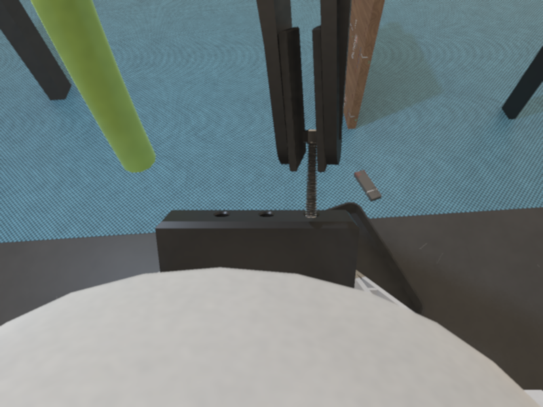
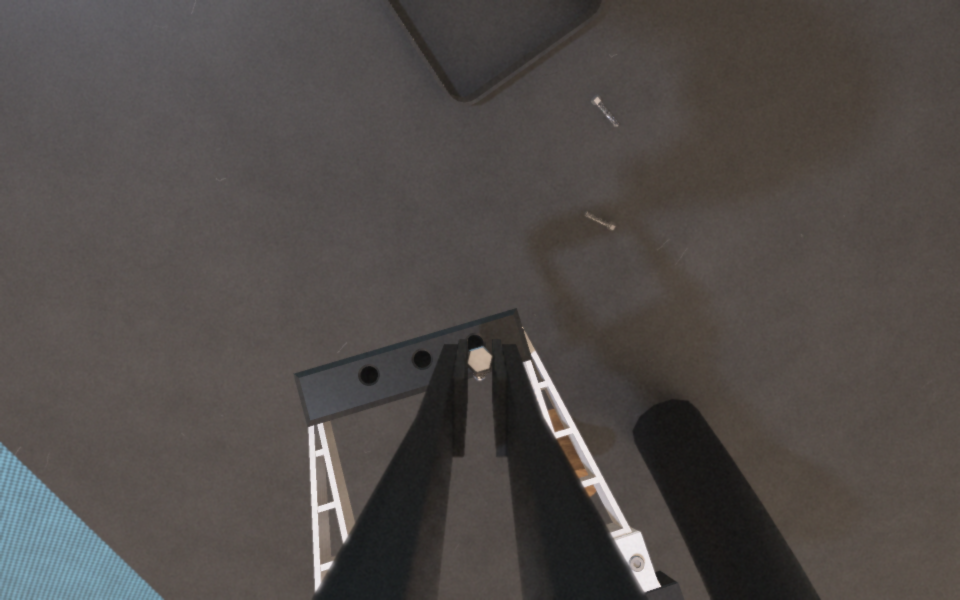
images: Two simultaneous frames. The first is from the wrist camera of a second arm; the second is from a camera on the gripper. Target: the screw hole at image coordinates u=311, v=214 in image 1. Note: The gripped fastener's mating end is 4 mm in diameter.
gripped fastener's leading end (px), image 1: (310, 216)
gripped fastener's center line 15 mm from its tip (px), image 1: (311, 172)
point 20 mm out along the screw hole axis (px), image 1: (313, 160)
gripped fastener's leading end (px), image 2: (479, 374)
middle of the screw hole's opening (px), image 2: (475, 343)
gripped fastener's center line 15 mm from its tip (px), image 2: (479, 367)
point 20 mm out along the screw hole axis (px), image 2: (477, 340)
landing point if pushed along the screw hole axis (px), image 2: (479, 374)
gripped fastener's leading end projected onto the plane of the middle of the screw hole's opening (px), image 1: (310, 222)

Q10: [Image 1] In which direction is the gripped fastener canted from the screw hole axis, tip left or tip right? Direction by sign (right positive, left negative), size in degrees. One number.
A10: +1

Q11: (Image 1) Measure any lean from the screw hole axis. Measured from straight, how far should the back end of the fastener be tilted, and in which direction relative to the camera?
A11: 9°, toward the camera

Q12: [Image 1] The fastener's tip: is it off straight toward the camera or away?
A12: Toward, by 9°.

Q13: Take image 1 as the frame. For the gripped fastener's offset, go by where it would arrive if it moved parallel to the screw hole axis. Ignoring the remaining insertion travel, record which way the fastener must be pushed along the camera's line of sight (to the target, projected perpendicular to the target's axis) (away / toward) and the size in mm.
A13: Away, 9.3 mm

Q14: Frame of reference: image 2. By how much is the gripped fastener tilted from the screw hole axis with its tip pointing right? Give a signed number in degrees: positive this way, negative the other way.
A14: +2
